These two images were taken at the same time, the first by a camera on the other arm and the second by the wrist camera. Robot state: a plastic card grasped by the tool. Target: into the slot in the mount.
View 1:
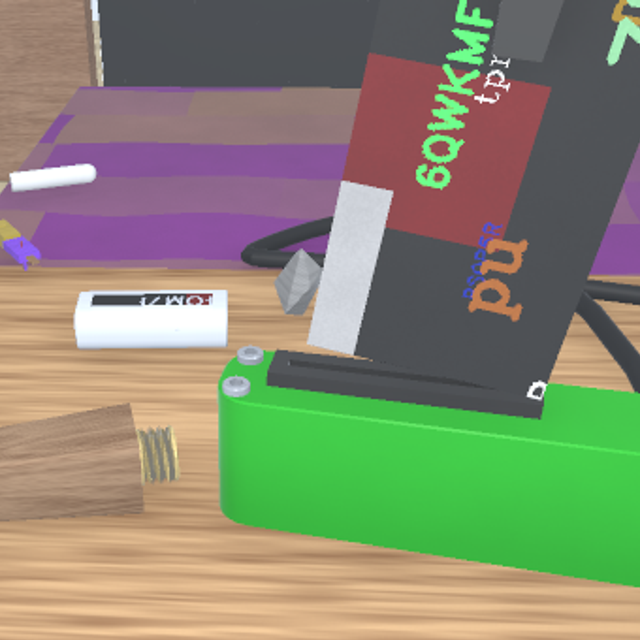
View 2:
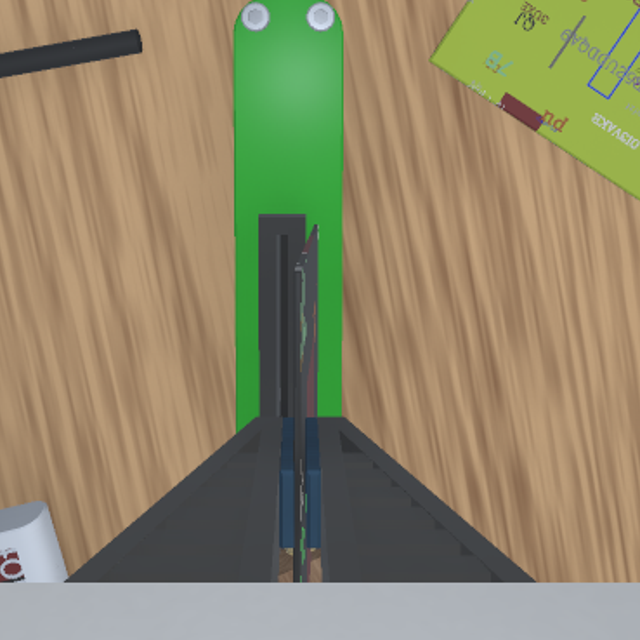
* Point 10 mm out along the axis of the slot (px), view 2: (281, 365)
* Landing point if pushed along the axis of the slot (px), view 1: (418, 395)
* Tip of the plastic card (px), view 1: (421, 371)
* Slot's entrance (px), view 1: (403, 375)
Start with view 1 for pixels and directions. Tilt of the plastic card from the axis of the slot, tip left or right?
Left
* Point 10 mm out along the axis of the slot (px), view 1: (407, 339)
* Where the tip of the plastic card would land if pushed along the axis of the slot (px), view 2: (315, 331)
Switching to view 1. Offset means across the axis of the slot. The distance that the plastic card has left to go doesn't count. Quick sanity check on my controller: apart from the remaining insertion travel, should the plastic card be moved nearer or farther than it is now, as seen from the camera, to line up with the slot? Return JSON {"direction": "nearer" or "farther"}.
{"direction": "farther"}
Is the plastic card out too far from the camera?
No
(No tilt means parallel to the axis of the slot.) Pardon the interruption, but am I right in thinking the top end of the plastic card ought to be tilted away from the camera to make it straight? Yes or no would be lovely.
No
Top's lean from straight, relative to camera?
2° away from the camera.
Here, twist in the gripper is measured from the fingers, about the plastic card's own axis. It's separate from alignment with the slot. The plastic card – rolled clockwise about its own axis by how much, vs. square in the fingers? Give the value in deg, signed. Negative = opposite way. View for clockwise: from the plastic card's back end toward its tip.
0
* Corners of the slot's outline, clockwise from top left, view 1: (289, 359), (524, 387), (524, 393), (287, 365)
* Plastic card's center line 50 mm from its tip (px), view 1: (484, 157)
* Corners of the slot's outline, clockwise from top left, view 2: (276, 235), (288, 235), (288, 460), (277, 460)
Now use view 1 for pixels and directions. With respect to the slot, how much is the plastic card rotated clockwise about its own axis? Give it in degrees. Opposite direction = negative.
0
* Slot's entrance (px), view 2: (282, 349)
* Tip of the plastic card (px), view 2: (315, 341)
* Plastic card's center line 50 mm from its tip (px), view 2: (307, 406)
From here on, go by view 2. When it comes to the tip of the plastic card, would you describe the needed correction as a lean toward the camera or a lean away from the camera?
Toward
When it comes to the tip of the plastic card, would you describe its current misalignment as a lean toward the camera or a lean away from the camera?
Away
